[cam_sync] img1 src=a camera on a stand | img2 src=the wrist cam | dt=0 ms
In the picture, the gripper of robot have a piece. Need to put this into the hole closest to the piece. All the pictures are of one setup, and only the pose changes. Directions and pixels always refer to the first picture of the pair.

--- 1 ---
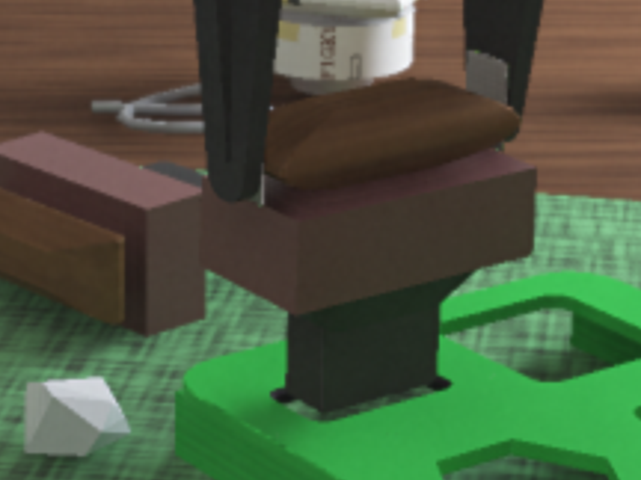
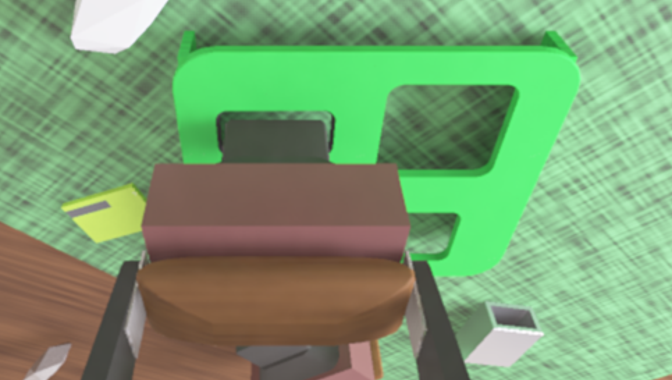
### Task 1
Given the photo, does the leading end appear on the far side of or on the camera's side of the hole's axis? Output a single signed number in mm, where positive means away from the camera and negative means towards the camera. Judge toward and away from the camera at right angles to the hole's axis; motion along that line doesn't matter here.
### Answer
0.0

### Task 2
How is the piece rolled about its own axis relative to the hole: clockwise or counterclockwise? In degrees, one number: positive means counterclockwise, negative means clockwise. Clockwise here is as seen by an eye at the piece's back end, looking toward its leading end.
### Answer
0

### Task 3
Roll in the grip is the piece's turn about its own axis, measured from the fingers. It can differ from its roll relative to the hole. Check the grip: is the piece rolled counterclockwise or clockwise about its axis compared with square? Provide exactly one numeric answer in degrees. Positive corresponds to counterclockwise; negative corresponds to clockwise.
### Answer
0

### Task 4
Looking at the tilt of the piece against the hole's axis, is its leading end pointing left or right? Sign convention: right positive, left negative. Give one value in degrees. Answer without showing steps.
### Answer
0

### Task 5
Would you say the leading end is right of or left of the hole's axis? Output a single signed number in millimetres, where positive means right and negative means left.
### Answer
0.0
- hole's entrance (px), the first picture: (361, 389)
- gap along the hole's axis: 0.1 mm

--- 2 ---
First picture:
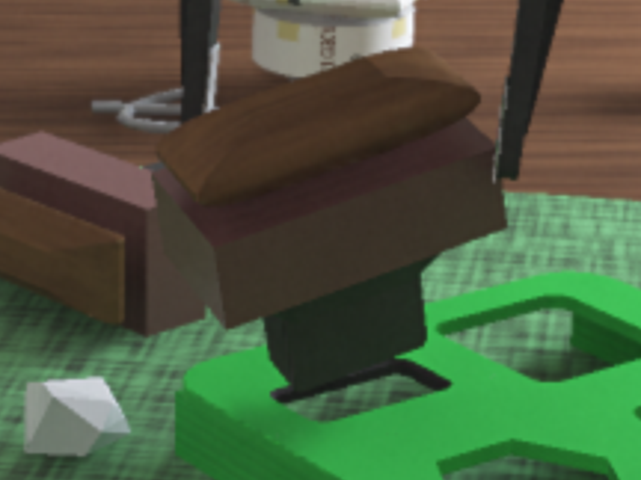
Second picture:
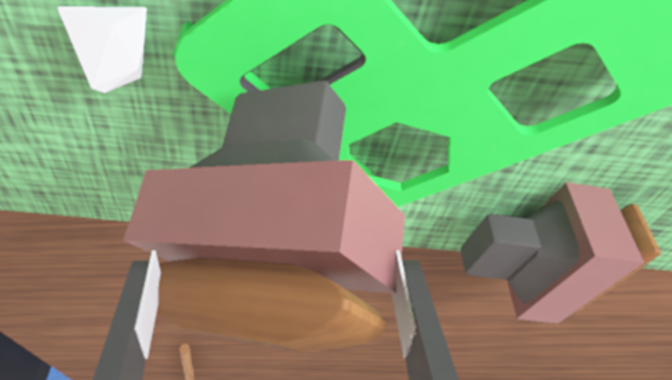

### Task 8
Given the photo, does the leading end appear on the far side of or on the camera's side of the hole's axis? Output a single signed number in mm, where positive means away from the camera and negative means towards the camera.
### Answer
-2.5

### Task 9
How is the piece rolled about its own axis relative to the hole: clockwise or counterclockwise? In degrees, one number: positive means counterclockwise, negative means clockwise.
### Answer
-13

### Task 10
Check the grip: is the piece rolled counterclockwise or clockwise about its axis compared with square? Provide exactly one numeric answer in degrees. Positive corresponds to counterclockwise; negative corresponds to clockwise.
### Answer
31

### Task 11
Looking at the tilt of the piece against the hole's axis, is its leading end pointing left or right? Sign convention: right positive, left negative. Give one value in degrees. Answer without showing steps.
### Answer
8

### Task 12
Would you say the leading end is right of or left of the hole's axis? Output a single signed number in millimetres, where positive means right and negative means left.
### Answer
-2.6
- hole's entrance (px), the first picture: (361, 389)
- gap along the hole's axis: 8.3 mm

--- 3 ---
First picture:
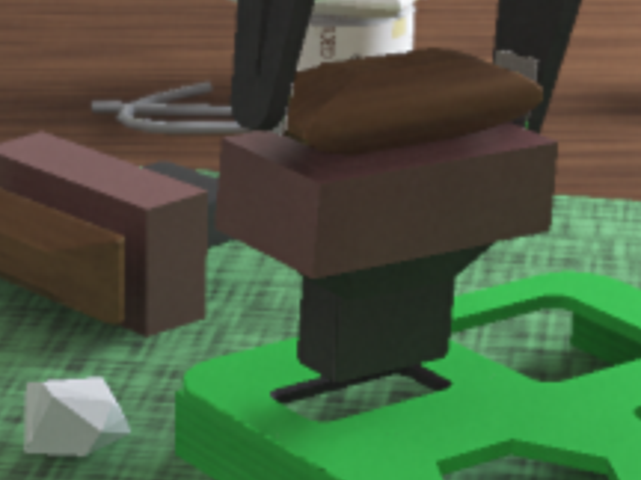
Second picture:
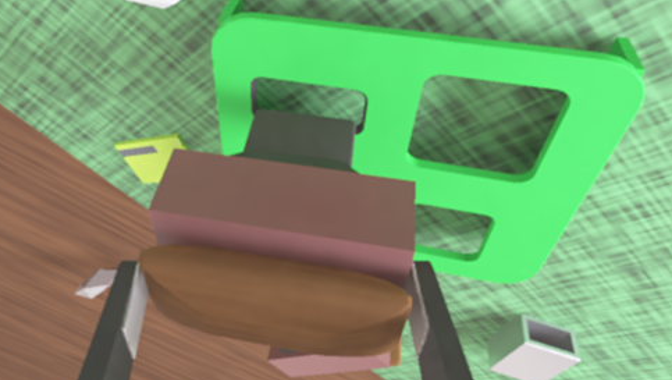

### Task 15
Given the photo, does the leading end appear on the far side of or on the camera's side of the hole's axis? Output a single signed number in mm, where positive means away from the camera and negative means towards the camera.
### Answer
-1.6

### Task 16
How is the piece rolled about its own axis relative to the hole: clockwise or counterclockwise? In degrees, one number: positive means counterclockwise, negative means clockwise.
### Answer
0

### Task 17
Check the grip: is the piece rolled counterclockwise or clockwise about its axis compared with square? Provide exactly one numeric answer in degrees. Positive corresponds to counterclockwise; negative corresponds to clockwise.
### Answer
0

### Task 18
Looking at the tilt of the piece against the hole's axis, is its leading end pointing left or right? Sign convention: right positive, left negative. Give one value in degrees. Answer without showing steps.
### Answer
-2

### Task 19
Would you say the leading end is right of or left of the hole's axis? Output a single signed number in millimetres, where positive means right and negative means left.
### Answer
2.0
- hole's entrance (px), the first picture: (361, 389)
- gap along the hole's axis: 7.0 mm

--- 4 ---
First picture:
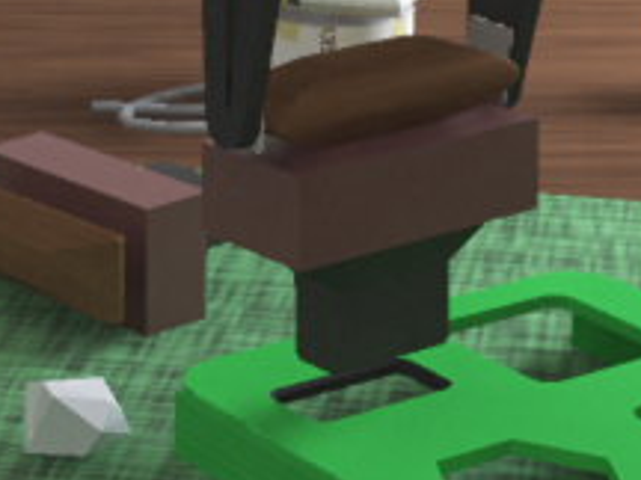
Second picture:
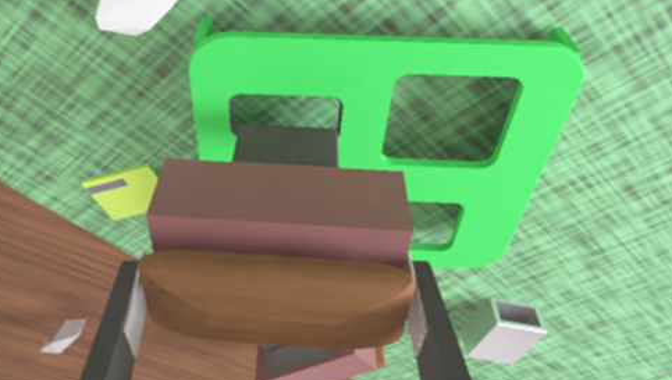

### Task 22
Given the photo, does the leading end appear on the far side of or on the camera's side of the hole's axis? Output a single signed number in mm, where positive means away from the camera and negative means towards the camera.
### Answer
-0.7

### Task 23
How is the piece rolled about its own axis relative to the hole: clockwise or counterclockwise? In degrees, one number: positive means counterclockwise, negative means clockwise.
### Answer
0

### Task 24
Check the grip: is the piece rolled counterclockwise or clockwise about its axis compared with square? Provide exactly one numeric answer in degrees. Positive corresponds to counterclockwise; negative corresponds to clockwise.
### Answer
0

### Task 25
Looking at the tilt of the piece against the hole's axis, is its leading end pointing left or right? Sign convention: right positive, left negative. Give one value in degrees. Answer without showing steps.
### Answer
3

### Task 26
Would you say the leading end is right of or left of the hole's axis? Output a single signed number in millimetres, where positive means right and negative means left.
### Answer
2.0
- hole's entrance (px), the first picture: (361, 389)
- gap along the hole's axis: 8.5 mm
